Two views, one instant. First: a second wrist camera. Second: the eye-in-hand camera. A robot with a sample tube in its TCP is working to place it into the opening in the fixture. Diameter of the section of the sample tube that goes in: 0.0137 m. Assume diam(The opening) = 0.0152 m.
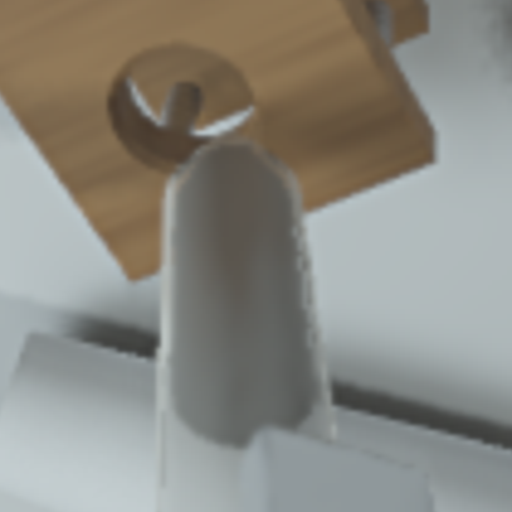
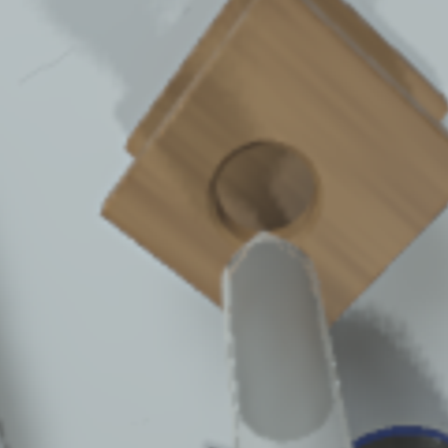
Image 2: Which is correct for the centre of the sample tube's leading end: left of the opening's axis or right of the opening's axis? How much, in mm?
0 mm
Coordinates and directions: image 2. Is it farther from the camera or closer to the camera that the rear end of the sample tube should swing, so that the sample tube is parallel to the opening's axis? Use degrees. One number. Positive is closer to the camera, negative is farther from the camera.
7
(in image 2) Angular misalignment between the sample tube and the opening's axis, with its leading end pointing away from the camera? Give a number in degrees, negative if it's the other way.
-7
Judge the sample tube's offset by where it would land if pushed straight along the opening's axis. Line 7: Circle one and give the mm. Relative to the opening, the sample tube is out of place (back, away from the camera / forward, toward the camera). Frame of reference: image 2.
Back, away from the camera, 5 mm
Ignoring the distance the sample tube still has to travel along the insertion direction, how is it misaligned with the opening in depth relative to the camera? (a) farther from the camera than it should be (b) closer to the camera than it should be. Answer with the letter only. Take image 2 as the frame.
a
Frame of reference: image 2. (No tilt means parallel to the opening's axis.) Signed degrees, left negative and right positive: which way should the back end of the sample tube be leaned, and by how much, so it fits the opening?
-5°
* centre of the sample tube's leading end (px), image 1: (229, 142)
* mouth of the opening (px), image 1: (185, 111)
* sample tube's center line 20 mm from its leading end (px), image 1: (235, 248)
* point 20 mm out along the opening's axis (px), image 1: (156, 216)
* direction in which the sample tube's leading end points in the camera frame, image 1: [-0.02, -0.42, 0.91]
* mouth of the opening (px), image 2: (265, 200)
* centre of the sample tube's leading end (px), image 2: (263, 242)
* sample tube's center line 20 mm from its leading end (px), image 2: (273, 314)
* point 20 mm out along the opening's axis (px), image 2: (263, 252)
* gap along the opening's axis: 3 mm
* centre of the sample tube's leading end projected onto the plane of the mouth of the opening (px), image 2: (263, 236)
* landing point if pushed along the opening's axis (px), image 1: (232, 130)
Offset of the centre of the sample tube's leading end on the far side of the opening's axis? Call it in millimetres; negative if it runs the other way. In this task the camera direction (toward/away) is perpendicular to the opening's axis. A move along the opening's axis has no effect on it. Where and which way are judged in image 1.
1
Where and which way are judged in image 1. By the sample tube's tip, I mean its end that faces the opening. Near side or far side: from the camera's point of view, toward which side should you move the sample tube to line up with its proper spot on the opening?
Near side
